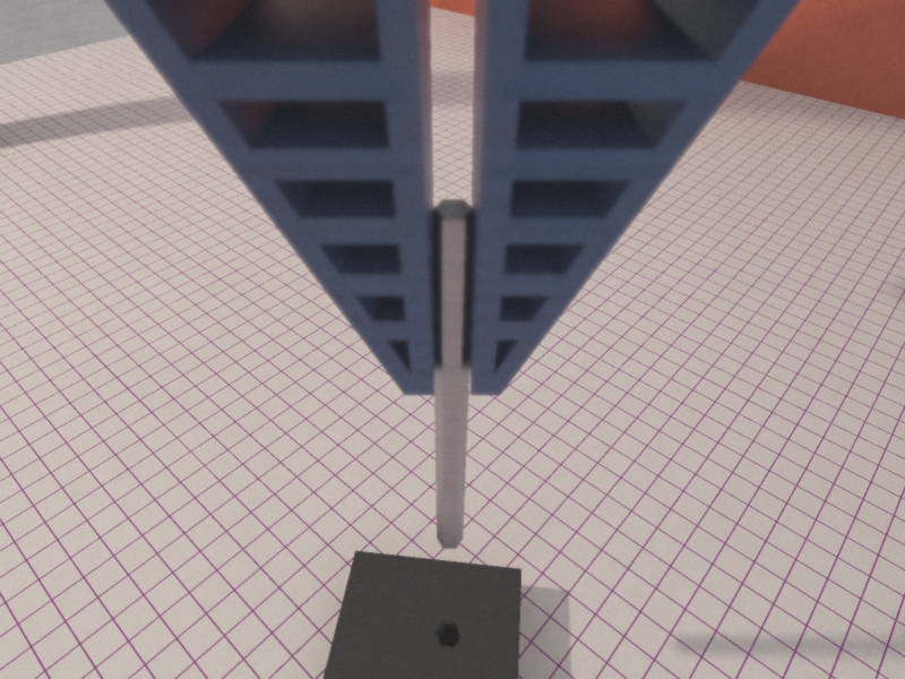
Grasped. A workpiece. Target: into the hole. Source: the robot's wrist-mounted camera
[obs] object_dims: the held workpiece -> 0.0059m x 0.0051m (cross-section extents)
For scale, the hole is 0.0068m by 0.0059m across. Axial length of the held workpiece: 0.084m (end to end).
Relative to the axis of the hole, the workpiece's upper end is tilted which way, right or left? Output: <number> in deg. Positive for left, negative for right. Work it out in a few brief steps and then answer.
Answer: Tip at [449, 539]
50 mm back along its center line: [451, 387]
If it were straight, that would be at [449, 384]
The difference has a component of 1.8 px right
At about 5.88 px/mm, that's 1.8 / 5.88 = 0.3 mm
Its upper end leans asin(0.3 / 50) = 0° that way
Final answer: 0

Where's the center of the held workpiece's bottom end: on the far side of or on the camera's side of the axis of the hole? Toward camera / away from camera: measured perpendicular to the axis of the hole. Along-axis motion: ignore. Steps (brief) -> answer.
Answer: Tip at [449, 539], hole at [449, 633]
Gap along the axis ≈ 44.2 mm
Pushed straight in, it lands at [449, 624]
Its miss has a component of 9.5 px away from the camera
Scale that way ≈ 3.76 px/mm
Offset = 9.5 / 3.76 = 2.5 mm
Final answer: Far side

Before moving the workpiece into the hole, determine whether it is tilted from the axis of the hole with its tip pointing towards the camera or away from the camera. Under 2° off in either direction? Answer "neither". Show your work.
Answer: If it were straight, the workpiece would be seen about 30° from end-on
It's seen about 29° from end-on
Its upper end leans 30 - 29 = 1° towards the camera, so its tip points away from the camera
Final answer: neither
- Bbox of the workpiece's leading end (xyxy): [437, 528, 462, 549]
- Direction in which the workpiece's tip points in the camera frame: [-0.01, 0.74, 0.68]
